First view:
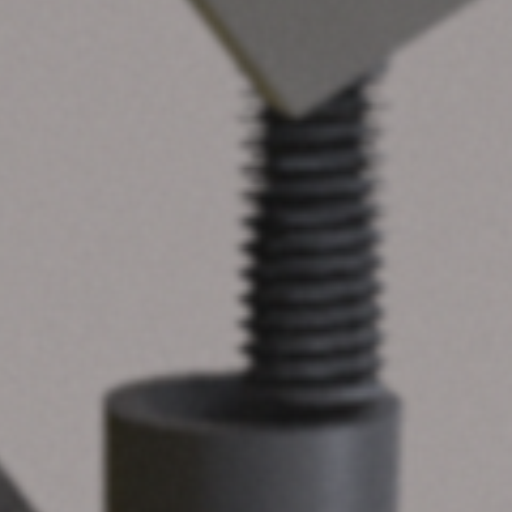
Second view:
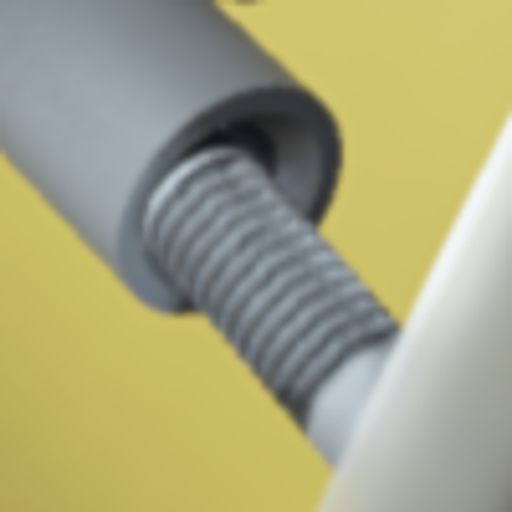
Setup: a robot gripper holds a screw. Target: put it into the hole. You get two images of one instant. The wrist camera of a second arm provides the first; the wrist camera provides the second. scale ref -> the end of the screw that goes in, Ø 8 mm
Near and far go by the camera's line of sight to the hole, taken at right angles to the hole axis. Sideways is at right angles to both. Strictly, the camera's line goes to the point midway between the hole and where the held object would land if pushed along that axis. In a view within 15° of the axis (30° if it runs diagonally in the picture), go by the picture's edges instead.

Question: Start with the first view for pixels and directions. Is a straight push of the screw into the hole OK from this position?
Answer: Not yet. Tilt the screw's rear end 5 degrees to the near side, pivoting on its leading end. Move the screw 3.1 mm left. Then guide it straight in.
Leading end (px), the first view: [311, 393]
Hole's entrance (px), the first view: [252, 399]
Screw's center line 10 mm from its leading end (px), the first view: [312, 195]
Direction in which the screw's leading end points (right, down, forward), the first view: [0.00, 0.96, 0.27]
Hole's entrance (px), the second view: [234, 205]
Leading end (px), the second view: [200, 202]
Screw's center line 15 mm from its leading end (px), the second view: [355, 383]
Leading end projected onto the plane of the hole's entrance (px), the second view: [196, 198]
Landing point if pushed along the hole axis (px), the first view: [311, 401]
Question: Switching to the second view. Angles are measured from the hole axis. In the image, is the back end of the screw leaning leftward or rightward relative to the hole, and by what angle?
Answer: Leftward, 4°
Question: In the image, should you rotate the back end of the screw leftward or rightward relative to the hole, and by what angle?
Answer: Rightward, 4°
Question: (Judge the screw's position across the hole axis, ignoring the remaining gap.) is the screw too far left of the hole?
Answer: yes
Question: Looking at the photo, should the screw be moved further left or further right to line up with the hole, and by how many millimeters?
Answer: Further right, 1.2 mm
